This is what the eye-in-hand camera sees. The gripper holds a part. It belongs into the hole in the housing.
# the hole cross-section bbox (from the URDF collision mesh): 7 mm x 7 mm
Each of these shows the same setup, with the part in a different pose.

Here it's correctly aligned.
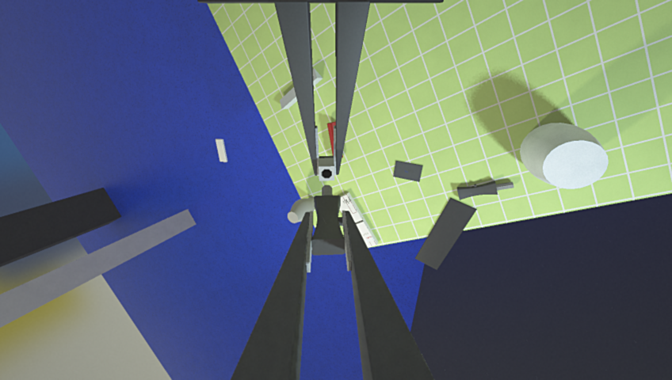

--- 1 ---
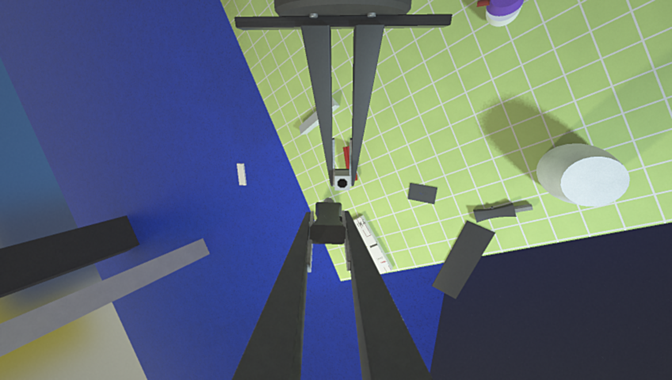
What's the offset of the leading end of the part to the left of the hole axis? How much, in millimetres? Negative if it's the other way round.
9
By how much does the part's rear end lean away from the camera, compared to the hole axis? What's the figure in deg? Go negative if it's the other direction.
-8
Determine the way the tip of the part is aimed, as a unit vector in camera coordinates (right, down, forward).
[-0.02, -0.20, 0.98]

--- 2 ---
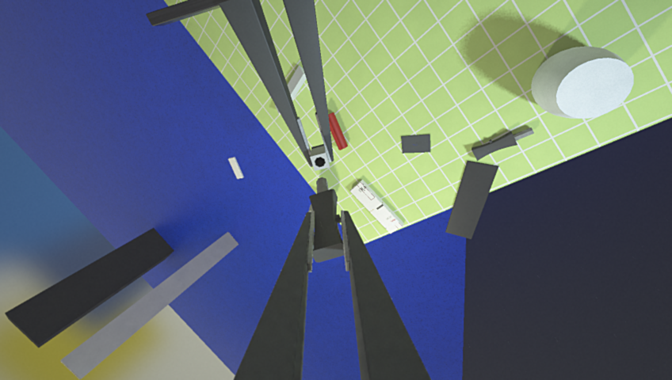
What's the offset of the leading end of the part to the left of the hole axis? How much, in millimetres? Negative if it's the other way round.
-2
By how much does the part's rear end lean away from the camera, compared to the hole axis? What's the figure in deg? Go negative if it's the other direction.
10
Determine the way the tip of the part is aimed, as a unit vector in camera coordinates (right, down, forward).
[-0.10, -0.60, 0.79]

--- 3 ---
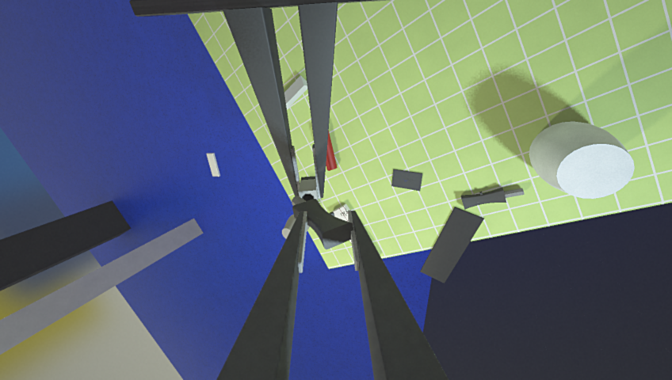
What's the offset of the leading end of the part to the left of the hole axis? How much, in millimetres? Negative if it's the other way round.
7
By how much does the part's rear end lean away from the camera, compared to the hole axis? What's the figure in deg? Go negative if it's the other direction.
-16
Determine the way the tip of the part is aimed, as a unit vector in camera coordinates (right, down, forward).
[-0.46, -0.24, 0.85]

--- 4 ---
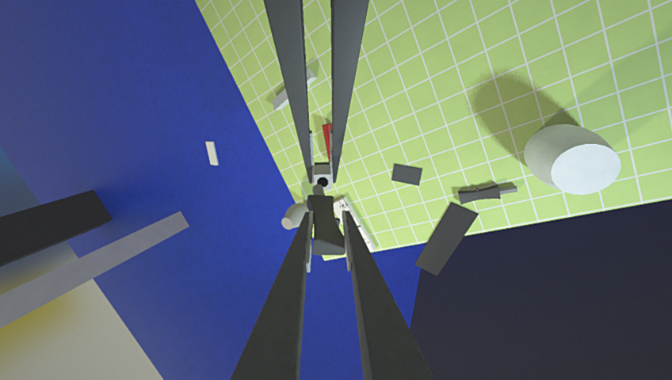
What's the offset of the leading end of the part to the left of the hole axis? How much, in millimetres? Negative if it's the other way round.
3
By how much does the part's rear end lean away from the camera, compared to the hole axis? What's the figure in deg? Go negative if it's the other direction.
1
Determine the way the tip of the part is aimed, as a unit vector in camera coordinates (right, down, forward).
[-0.16, -0.47, 0.87]

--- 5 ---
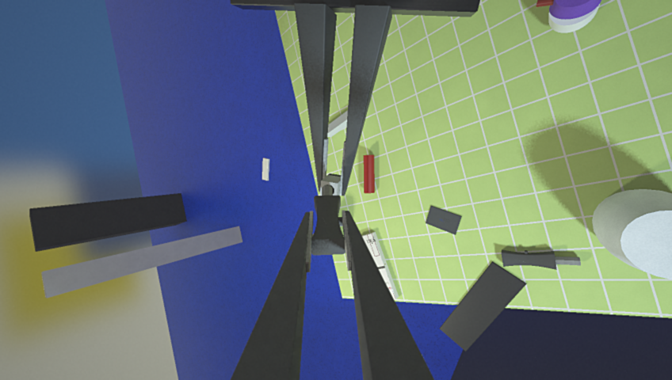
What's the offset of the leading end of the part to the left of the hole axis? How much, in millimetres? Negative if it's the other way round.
0
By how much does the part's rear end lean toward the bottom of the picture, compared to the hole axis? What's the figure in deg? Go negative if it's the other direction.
11
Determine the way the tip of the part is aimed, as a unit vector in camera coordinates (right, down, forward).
[-0.04, -0.46, 0.89]

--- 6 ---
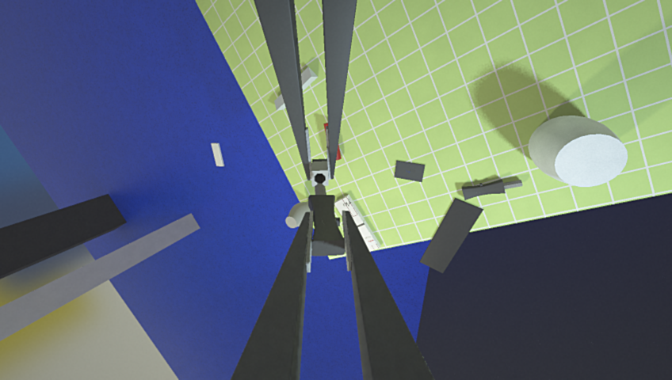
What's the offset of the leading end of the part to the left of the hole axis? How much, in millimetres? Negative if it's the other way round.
0
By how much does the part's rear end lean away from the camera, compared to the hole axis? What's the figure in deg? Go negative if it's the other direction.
2
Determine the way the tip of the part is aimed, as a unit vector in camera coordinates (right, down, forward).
[-0.12, -0.49, 0.87]

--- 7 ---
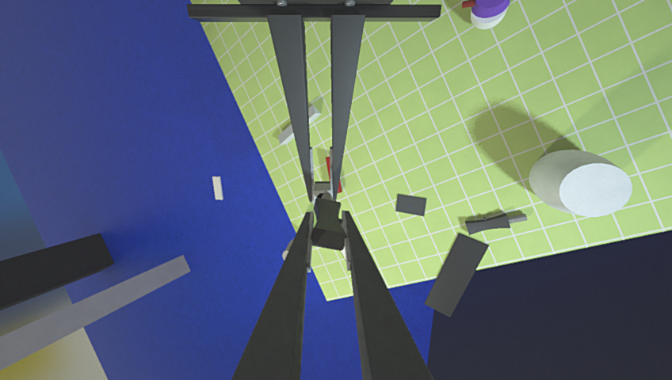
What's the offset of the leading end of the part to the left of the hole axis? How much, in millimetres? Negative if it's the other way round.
-3
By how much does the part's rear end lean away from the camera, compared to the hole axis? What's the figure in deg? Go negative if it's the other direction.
0
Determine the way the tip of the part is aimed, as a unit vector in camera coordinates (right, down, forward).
[-0.04, -0.30, 0.95]
